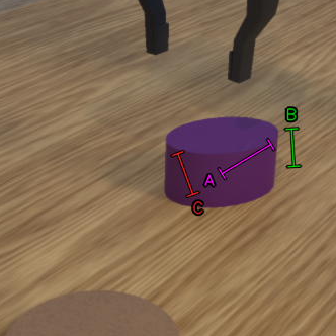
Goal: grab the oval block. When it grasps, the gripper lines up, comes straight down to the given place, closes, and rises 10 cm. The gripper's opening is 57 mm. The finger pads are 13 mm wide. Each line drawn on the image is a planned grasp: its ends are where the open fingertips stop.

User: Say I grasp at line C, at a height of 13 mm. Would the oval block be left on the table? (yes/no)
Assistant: no
